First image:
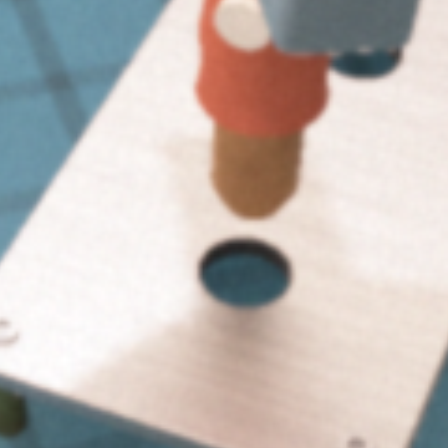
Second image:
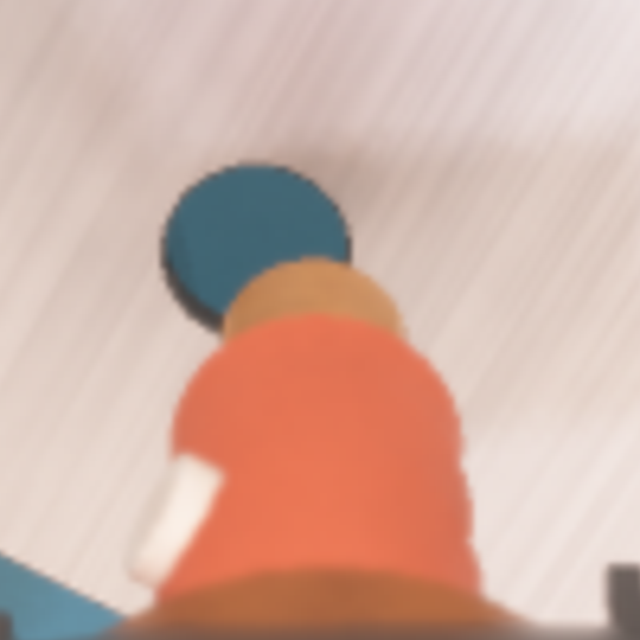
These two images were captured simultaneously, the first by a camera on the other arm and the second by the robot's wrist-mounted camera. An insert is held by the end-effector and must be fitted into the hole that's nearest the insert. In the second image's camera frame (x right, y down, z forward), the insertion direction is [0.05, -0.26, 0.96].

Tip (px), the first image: [253, 198]
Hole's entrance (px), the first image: [245, 272]
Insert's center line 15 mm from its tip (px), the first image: [260, 109]
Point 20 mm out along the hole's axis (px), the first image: [254, 159]
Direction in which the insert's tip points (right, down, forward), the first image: [-0.04, 0.66, 0.75]
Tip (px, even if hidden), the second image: [313, 324]
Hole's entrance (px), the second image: [256, 254]
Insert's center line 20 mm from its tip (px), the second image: [316, 465]
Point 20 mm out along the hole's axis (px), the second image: [250, 378]
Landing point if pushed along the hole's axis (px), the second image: [312, 268]
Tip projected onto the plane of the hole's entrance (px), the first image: [248, 250]
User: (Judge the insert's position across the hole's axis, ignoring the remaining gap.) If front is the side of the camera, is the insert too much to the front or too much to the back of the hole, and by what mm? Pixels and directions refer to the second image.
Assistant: Too much to the back, 0.9 mm.
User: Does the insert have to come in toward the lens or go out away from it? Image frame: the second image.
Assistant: in
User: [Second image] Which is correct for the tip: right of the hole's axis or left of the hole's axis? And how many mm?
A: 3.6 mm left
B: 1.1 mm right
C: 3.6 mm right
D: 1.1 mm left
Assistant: C
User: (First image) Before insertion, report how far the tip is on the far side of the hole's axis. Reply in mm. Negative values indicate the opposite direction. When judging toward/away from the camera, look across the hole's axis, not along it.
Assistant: 3.7
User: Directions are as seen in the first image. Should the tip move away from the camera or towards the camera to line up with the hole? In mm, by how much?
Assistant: 3.7 mm towards
